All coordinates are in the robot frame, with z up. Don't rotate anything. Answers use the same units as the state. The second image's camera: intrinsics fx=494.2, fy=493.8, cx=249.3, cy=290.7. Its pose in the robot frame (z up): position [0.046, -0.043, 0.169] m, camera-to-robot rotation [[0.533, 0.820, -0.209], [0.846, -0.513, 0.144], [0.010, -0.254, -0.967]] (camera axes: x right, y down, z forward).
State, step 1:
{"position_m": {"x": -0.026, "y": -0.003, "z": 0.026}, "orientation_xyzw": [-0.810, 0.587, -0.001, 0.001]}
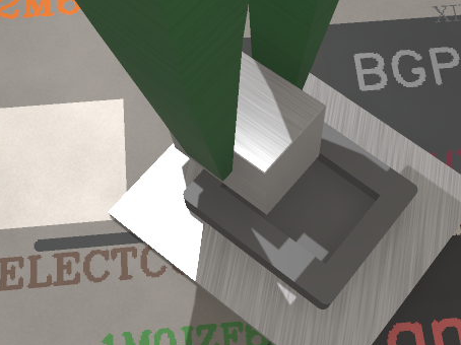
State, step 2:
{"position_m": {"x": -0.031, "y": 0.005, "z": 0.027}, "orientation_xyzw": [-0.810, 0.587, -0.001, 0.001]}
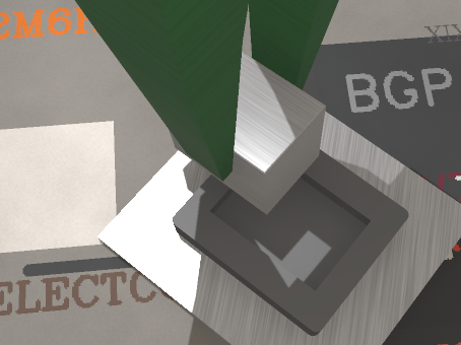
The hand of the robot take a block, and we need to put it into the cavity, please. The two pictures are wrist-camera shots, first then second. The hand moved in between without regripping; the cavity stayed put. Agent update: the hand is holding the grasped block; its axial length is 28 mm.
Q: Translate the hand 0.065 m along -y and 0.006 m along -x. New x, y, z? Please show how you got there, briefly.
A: Now at {"x": -0.031, "y": 0.005, "z": 0.027}
Move by {"x": -0.006, "y": -0.065, "z": 0.000}
x: -0.031 - 0.006 = -0.037
y: 0.005 - 0.065 = -0.060
z: 0.027 + 0.000 = 0.027
=> {"x": -0.037, "y": -0.060, "z": 0.027}

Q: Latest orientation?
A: [-0.810, 0.587, -0.001, 0.001]

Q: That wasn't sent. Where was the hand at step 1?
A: {"x": -0.026, "y": -0.003, "z": 0.026}
